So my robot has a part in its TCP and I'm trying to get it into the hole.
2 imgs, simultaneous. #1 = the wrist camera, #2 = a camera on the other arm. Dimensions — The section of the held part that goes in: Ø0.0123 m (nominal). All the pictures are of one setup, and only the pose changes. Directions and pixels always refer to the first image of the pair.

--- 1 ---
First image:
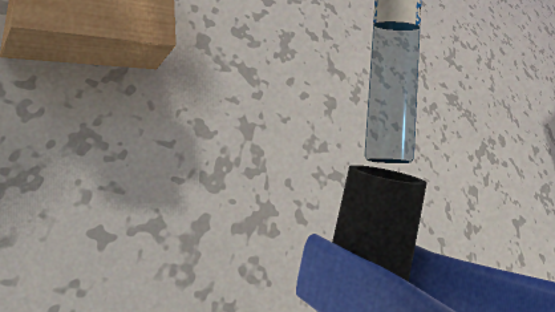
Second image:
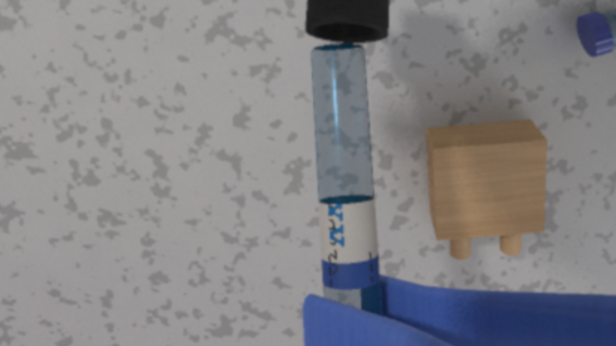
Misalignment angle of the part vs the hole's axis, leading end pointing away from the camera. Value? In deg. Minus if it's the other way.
0
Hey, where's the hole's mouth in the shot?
(388, 174)
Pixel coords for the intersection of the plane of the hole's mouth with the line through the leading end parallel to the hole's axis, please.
(386, 172)

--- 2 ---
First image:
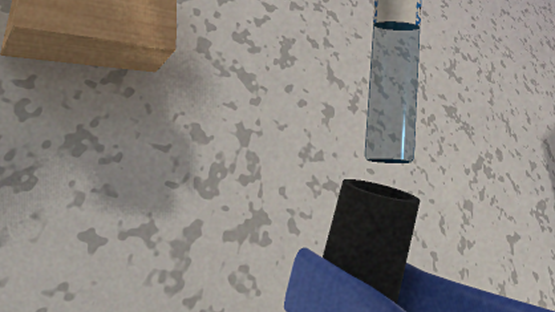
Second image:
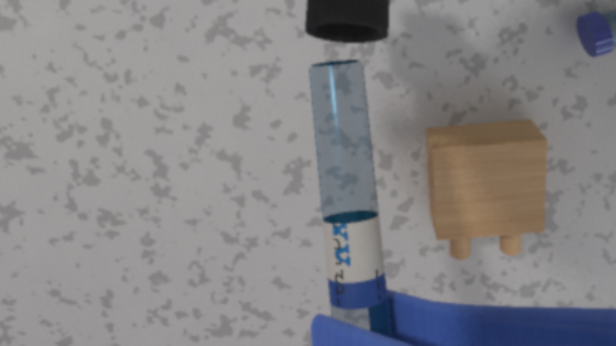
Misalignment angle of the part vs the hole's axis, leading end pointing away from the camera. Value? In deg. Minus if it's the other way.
+1
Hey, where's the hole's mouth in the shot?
(381, 190)
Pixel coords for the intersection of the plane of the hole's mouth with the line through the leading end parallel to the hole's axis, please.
(382, 188)

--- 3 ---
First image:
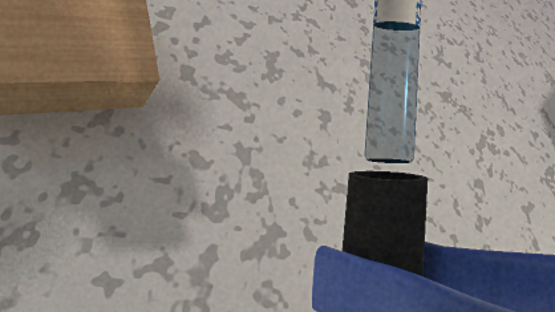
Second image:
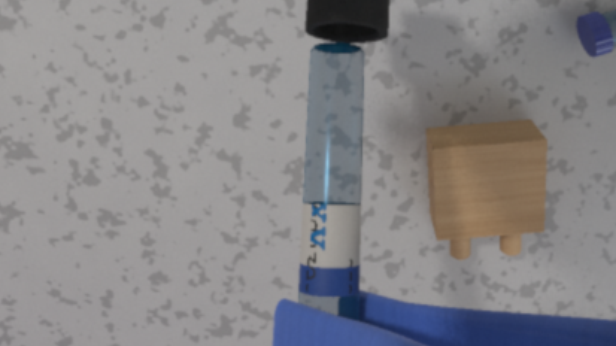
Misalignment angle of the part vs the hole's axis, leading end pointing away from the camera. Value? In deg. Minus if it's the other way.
+1
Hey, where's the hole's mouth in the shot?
(388, 175)
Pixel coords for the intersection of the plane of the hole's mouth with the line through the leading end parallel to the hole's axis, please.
(388, 174)

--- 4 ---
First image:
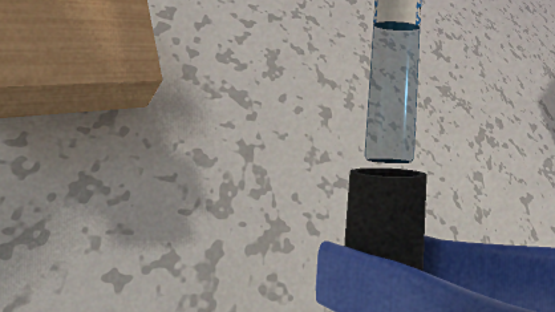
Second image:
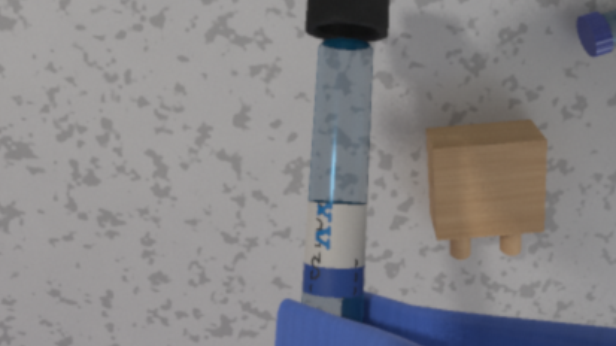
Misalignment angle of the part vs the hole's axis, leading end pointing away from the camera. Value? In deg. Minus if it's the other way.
0
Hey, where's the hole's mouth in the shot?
(388, 172)
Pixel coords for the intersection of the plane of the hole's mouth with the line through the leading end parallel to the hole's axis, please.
(388, 172)
